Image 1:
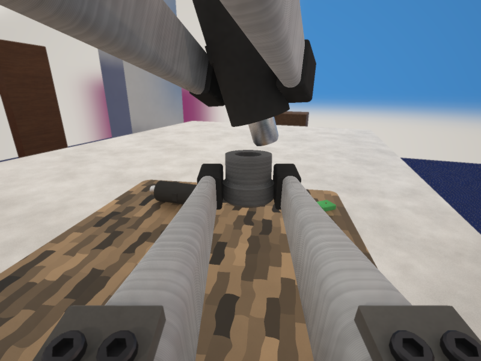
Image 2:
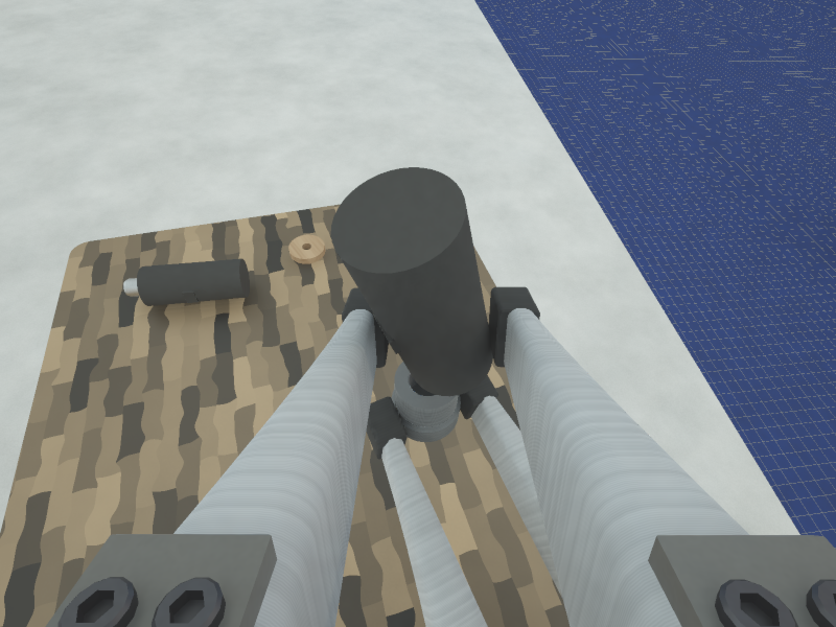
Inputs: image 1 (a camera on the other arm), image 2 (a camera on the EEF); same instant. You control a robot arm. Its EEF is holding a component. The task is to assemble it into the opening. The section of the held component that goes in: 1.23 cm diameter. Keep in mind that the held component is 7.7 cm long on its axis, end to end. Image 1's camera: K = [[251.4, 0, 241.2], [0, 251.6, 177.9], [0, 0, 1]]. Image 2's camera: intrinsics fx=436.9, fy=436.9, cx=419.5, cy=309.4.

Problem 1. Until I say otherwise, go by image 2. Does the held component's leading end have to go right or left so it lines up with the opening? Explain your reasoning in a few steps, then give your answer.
Tip at [455, 370], opening at [427, 379]
Gap along the axis ≈ 6.2 mm
Pushed straight in, it lands at [454, 379]
Its miss has a component of 26.7 px right
Scale that way ≈ 2.82 px/mm
Offset = 26.7 / 2.82 = 9.5 mm
Answer: Left
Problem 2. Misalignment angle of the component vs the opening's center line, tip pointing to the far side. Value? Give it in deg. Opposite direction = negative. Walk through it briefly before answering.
Tip at [455, 370]
50 mm back along its center line: [425, 290]
If it were straight, that would be at [471, 262]
The difference has a component of 26.8 px to the near side
At about 2.75 px/mm, that's 26.8 / 2.75 = 9.7 mm
Its tail end leans asin(9.7 / 50) = 11° that way, so its tip points to the far side
Answer: 11
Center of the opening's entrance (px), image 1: [248, 153]
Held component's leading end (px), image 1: [266, 142]
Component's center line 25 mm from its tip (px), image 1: [252, 88]
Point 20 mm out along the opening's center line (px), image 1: [248, 112]
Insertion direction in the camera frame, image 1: [0.00, 0.96, 0.28]
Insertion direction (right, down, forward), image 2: [-0.02, 0.66, 0.75]
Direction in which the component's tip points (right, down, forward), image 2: [0.22, 0.51, 0.83]
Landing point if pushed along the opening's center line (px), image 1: [266, 155]
